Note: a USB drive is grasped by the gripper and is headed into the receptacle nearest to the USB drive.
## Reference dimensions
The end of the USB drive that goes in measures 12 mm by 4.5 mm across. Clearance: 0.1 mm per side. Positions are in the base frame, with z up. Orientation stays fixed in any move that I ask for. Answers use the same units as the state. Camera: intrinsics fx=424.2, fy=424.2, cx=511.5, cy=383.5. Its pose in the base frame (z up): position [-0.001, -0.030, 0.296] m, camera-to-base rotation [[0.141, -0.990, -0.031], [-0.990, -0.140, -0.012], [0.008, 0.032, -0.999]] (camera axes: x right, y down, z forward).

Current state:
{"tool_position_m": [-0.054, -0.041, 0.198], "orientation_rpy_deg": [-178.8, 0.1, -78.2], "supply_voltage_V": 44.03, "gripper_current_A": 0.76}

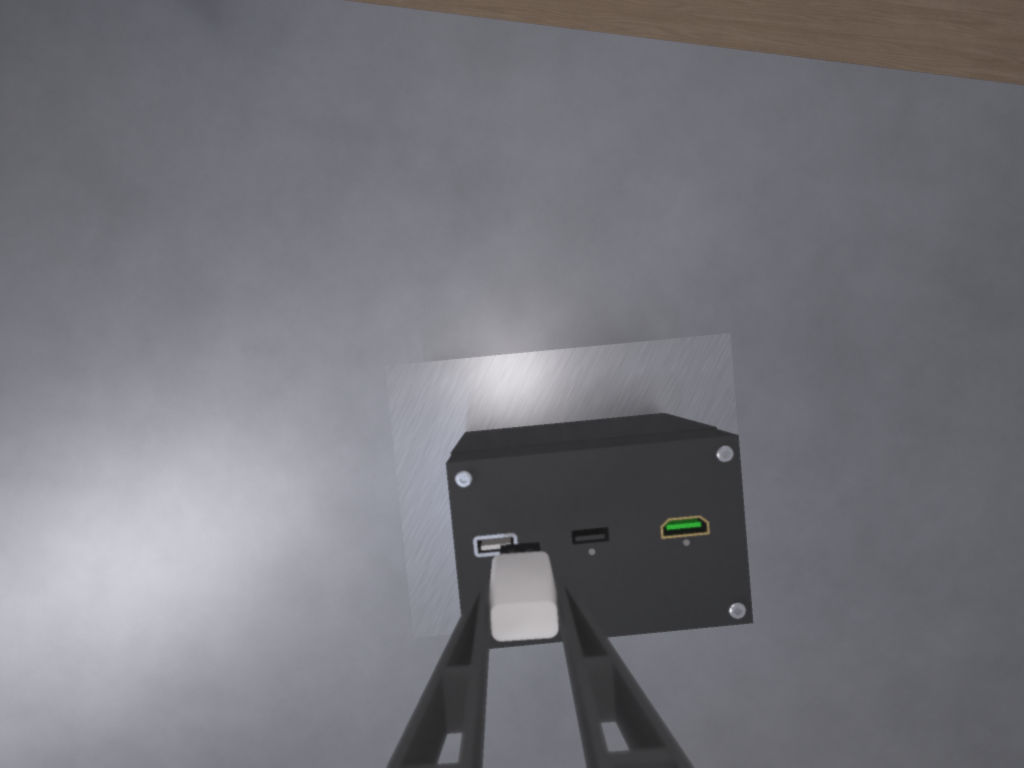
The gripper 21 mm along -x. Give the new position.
[-0.075, -0.041, 0.198]
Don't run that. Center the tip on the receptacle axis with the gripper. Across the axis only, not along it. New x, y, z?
[-0.058, -0.034, 0.198]
